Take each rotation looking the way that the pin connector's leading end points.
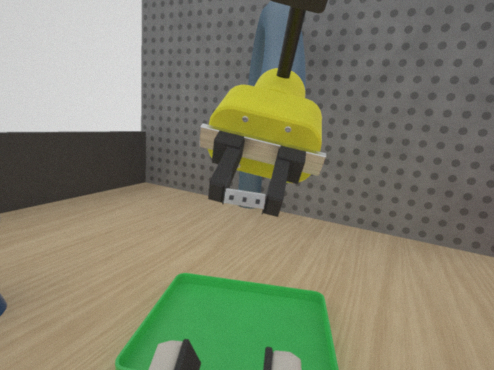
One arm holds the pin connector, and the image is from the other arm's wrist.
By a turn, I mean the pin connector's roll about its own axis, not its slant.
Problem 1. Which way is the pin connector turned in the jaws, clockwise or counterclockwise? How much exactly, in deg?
Clockwise, 5 degrees
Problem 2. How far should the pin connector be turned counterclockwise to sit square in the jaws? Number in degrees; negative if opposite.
+5
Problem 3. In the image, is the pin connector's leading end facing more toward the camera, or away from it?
Toward
